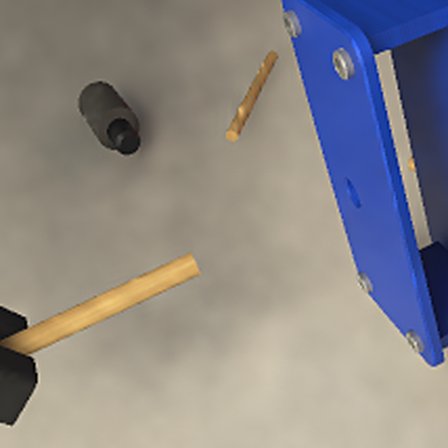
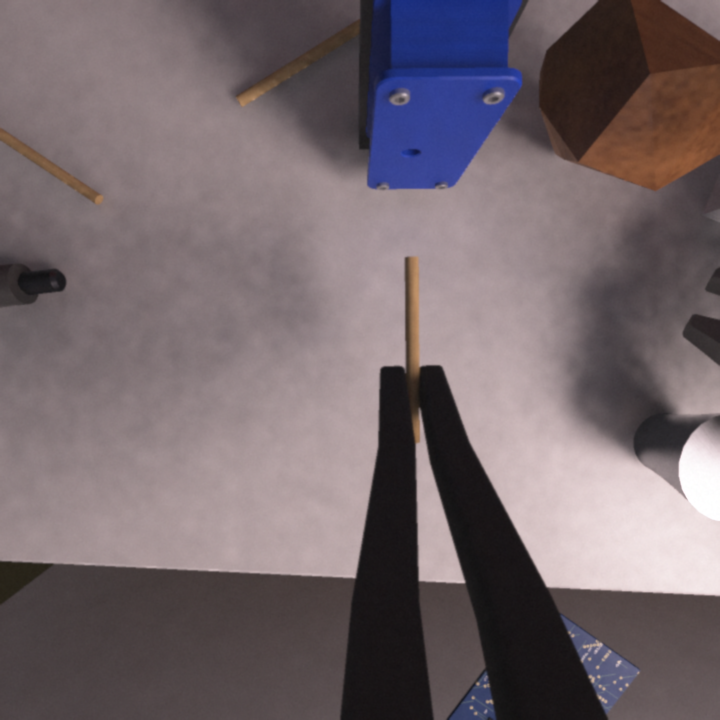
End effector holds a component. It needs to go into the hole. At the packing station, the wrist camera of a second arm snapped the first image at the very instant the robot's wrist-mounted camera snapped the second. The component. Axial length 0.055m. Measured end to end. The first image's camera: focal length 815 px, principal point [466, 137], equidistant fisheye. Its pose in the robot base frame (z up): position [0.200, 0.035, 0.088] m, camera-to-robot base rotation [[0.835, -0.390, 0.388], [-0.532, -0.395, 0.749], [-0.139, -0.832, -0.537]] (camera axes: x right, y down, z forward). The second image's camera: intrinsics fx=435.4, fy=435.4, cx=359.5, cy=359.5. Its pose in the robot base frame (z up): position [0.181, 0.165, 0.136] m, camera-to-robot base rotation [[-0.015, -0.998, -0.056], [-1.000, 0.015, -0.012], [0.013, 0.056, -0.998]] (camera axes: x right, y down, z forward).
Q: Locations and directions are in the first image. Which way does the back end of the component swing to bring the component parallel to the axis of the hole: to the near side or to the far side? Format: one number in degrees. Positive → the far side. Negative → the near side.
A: 0
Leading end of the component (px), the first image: [195, 263]
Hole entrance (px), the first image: [352, 193]
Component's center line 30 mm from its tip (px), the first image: [38, 337]
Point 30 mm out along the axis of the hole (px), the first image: [197, 265]
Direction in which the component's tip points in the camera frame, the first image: [0.83, -0.39, 0.39]
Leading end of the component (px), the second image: [411, 257]
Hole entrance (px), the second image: [410, 153]
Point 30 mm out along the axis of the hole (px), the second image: [411, 257]
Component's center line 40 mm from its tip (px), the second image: [412, 392]
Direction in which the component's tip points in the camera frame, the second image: [-0.01, -1.00, -0.06]
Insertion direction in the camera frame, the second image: [-0.01, -1.00, -0.06]
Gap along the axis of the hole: 30.1 mm
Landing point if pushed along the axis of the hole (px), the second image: [410, 152]
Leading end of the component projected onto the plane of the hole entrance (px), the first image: [351, 190]
